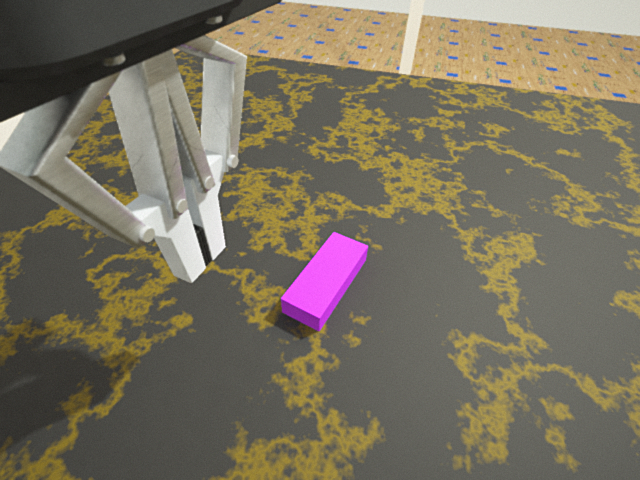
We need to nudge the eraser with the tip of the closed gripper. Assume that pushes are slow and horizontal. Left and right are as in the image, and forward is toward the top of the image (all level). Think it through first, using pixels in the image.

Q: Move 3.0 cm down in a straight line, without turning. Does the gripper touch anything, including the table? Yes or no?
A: Path of the gripper's tip: (200, 260) to (213, 301)
Height above the table: 5.8 cm to 2.8 cm
Nothing is in the way.
Answer: No
